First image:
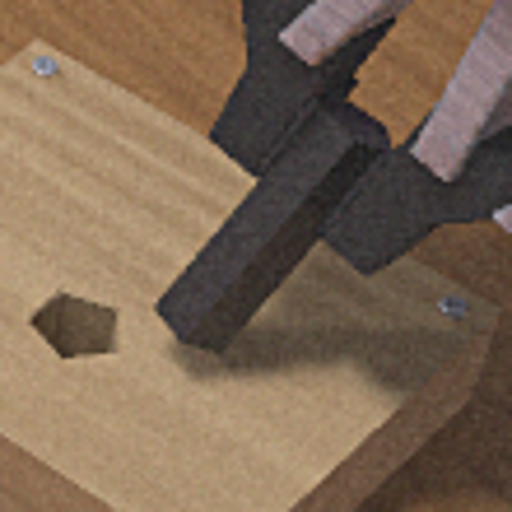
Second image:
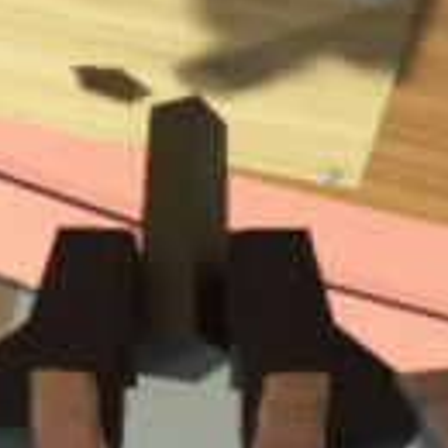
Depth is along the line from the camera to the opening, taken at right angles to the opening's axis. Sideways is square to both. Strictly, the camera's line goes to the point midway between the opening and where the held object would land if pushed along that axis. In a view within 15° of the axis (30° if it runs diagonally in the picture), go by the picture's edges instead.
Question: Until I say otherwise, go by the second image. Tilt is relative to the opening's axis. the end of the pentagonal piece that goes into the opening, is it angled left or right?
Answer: left

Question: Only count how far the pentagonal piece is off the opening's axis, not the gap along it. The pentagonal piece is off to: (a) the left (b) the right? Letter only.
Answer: b

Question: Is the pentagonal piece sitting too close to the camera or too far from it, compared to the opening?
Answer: Too close

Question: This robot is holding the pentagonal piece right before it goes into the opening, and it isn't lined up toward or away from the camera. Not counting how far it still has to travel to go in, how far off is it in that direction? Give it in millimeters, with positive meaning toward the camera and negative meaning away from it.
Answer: +9 mm

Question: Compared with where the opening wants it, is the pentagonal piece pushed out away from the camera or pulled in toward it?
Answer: Pulled in

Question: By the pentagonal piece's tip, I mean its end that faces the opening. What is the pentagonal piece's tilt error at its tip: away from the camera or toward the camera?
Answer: The tip is off by 26° away from the camera.

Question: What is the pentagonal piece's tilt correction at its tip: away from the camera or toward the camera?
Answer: The tip needs 26° toward the camera.

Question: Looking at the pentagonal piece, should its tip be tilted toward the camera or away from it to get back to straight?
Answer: toward
